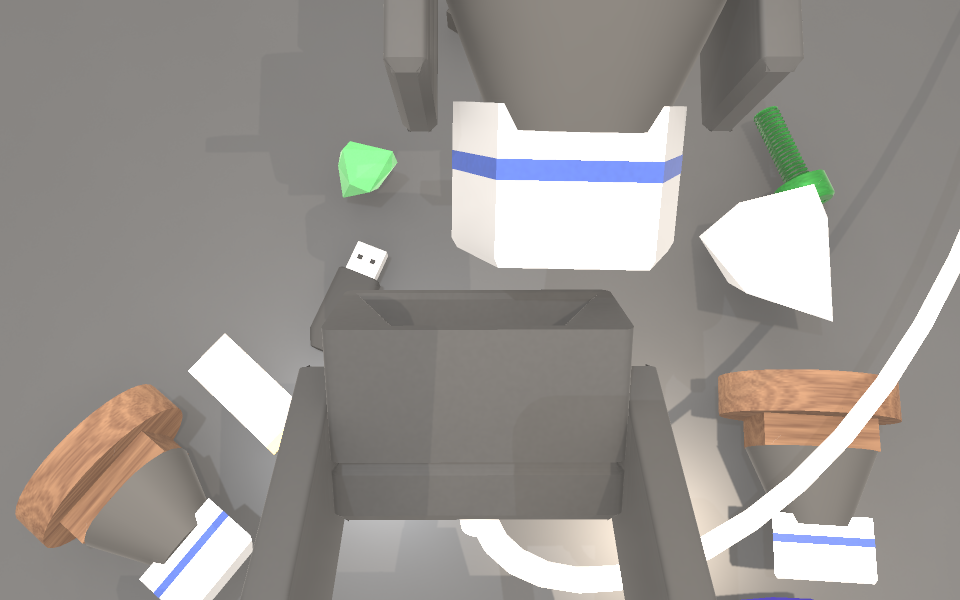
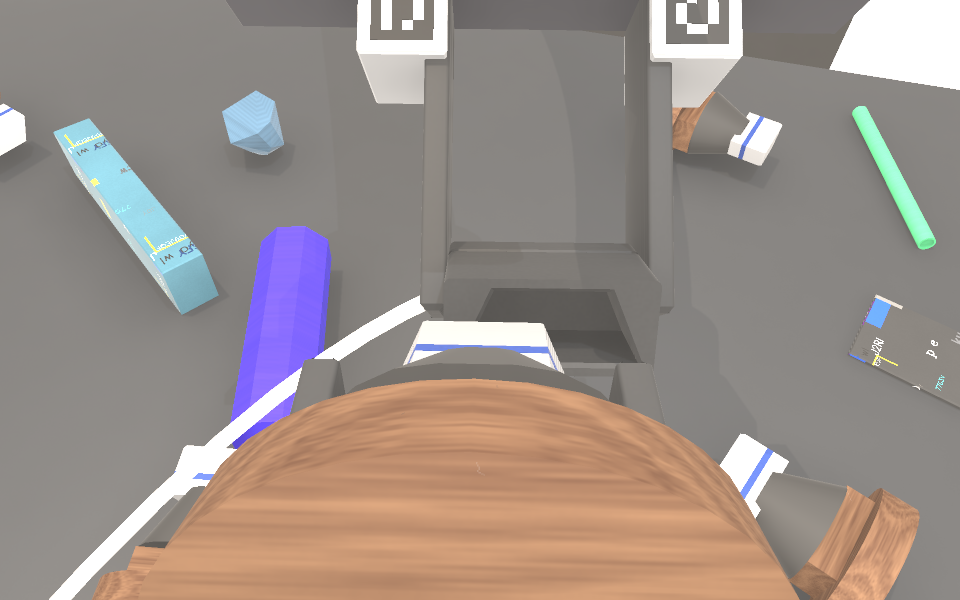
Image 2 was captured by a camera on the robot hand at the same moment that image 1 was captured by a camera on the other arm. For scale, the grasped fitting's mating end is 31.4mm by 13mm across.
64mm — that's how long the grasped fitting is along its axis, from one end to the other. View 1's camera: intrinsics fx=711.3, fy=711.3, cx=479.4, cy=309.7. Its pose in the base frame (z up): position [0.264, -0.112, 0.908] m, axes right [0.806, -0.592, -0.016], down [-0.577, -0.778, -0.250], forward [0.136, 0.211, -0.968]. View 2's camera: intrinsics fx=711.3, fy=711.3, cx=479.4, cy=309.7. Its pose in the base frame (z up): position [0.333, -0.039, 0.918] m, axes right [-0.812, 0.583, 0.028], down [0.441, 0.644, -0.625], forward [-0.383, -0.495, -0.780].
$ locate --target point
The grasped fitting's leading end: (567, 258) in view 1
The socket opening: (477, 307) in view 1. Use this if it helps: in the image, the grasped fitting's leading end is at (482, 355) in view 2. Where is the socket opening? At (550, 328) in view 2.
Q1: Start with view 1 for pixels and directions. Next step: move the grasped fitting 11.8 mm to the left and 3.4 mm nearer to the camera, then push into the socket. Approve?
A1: Yes. It's already straight, so go ahead.

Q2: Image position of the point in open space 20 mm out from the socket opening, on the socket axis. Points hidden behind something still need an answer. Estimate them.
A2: (477, 153)

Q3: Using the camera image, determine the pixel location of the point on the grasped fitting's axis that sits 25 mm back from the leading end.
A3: (579, 59)

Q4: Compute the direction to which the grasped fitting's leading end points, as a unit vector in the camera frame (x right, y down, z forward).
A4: [-0.02, 0.96, 0.29]

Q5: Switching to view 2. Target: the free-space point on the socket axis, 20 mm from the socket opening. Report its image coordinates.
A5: (562, 377)

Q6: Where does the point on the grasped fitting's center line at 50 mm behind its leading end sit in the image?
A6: (473, 549)

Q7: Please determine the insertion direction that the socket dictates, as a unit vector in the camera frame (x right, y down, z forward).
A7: [0.00, -0.34, 0.94]

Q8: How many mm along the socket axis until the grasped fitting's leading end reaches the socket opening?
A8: 6.0 mm

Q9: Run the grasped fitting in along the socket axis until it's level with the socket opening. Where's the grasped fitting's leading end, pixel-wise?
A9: (482, 341)

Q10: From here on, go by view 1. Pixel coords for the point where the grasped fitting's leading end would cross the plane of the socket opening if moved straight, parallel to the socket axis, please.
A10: (566, 302)

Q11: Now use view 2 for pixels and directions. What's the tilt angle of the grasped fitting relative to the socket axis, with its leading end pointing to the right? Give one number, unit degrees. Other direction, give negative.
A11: 1
